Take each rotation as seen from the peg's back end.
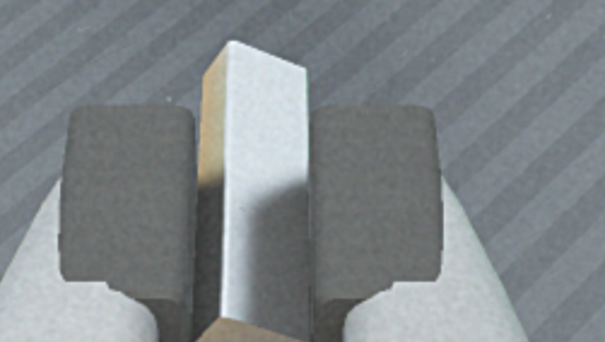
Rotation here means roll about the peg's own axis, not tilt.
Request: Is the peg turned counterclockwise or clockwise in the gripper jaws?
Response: clockwise
